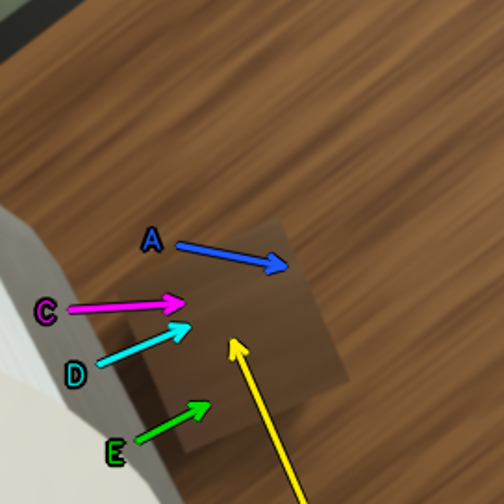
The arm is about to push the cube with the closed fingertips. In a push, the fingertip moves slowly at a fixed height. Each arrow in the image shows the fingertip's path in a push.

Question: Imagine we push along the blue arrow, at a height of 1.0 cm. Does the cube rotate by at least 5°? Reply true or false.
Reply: true
